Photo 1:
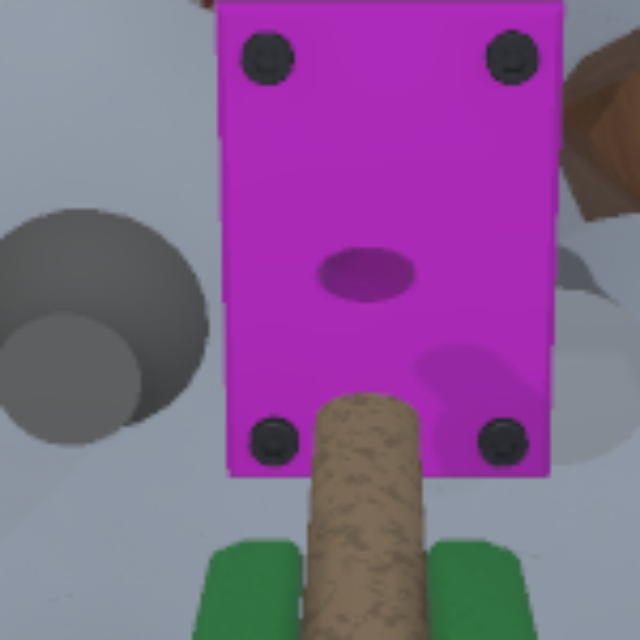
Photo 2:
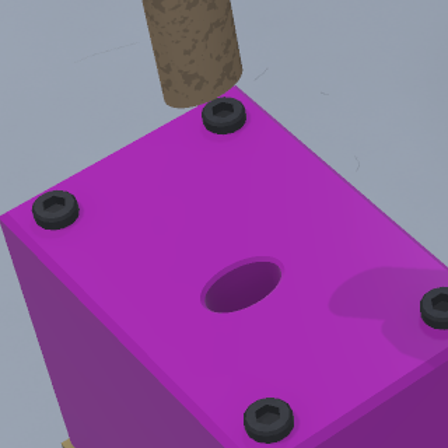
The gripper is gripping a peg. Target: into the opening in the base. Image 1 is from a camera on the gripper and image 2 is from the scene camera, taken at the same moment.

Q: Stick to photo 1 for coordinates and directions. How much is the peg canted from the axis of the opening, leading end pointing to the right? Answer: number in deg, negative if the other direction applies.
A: 0

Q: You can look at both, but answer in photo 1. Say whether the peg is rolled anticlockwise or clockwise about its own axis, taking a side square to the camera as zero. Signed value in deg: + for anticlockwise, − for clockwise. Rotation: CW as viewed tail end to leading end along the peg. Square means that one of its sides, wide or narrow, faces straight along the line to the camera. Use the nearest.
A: 0

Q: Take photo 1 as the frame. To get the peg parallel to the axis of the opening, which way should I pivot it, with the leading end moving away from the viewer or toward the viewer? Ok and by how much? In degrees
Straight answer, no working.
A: 0°
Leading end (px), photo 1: (367, 420)
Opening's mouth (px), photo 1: (366, 277)
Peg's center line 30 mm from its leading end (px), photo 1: (365, 613)
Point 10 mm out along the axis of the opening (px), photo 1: (366, 317)
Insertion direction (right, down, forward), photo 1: [0.01, -0.29, 0.96]
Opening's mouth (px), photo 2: (242, 284)
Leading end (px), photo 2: (203, 83)
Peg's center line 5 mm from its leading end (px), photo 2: (196, 48)
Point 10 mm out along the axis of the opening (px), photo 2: (231, 226)
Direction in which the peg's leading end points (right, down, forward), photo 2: [0.03, 0.62, 0.78]
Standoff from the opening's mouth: 31.9 mm
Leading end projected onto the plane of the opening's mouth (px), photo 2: (242, 284)
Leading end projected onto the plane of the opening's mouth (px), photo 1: (366, 277)
